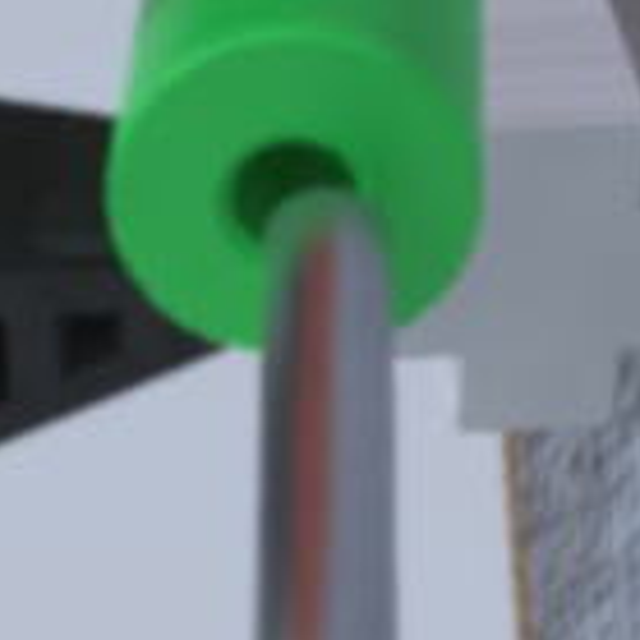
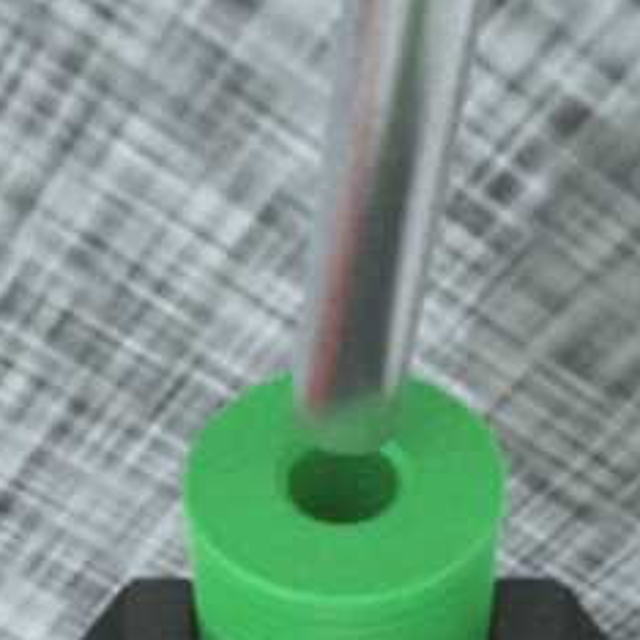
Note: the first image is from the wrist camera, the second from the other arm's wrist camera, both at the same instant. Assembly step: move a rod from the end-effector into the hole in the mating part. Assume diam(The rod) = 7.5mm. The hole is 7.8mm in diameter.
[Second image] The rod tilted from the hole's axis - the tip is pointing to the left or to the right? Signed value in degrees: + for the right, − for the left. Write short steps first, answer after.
Tip at [344, 415]
20 mm back along its center line: [387, 156]
If it were straight, that would be at [344, 162]
The difference has a component of 43.0 px to the right
At about 17.54 px/mm, that's 43.0 / 17.54 = 2.5 mm
Its rear end leans asin(2.5 / 20) = 7° that way, so its tip points to the left
Answer: -7
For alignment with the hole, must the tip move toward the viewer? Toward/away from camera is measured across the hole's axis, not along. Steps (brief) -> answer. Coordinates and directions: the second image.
The second image: tip at [344, 415], hole at [342, 473]
The first image: tip at [328, 239], hole at [293, 205]
Let g be the gap along the axis, d the offset away from the second image's camera, and s the offset to the right in the second image
s ≈ 0.1 mm
In the second image it looks 3.9 mm out along the axis: 0.68 g + 0.73 d = 3.9
In the first image it looks 2.2 mm across the axis (right is positive): 1.0 d + 0.06 s = 2.2
Solving: g = 3.4 mm, d = 2.2 mm
Answer: Yes
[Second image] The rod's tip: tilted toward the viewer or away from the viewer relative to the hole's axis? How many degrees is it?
Toward, 2 degrees
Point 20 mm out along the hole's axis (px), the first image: [275, 410]
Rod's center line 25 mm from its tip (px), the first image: [325, 555]
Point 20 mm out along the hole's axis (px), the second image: [342, 235]
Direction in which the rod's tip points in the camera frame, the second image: [-0.07, 0.60, 0.80]
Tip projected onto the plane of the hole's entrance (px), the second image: [344, 450]
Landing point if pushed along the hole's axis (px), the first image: [331, 207]
